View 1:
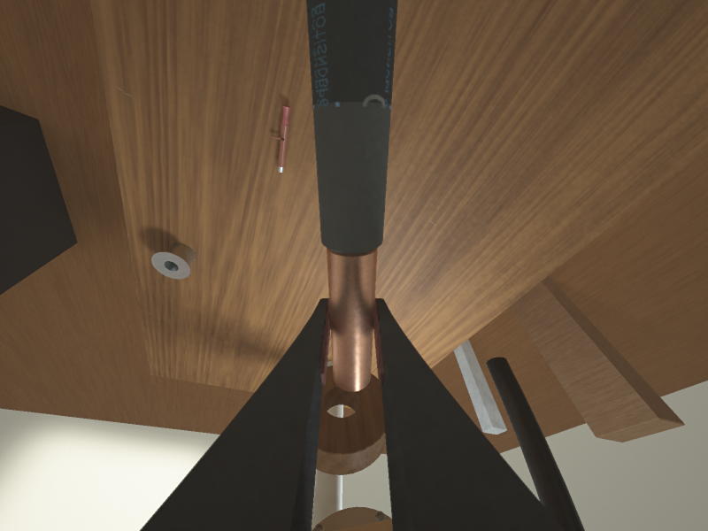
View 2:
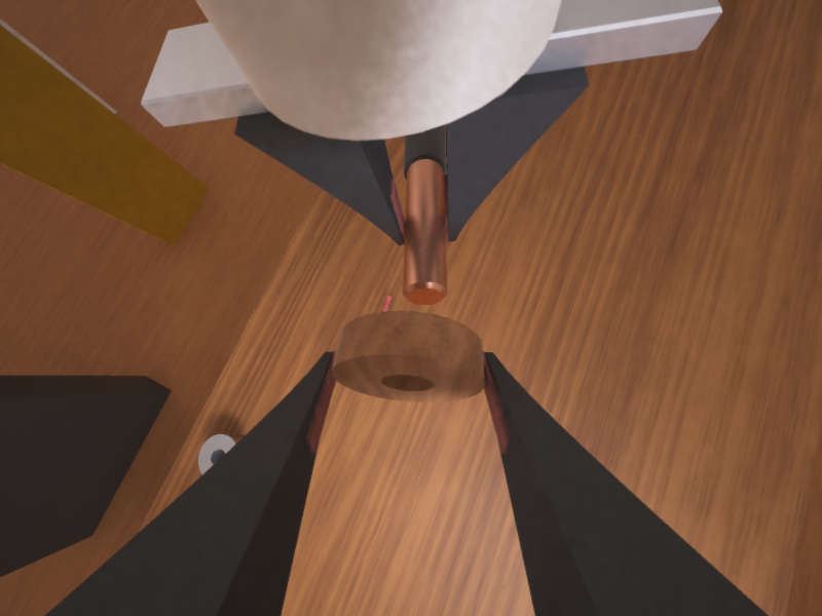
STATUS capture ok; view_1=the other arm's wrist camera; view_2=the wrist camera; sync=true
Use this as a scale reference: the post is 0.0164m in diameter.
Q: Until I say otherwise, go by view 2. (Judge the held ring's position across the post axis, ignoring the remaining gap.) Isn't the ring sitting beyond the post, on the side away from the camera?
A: Yes
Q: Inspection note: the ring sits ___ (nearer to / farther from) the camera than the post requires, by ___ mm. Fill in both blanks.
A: Farther from, 1.6 mm
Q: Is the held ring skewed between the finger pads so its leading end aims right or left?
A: Right
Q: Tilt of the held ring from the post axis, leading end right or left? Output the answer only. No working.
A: Right
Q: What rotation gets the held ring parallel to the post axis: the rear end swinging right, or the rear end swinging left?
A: Right
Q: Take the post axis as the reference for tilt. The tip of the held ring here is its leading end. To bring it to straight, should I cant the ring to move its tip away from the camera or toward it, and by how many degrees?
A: Tip toward the camera, 6°
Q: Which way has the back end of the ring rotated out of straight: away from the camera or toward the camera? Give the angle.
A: Toward the camera, 6°
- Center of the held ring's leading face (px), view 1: (341, 400)
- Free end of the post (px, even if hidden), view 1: (352, 376)
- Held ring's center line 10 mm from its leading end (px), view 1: (341, 415)
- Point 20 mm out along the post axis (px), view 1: (352, 405)
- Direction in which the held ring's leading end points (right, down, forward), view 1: [0.04, -0.93, -0.37]
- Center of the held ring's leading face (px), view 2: (410, 346)
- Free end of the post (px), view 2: (424, 297)
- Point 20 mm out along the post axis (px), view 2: (424, 350)
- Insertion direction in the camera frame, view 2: [0.02, -0.91, 0.42]
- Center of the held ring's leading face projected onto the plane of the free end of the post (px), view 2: (411, 299)
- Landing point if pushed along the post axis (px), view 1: (340, 374)
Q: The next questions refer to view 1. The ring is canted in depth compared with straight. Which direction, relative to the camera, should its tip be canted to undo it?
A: Toward the camera
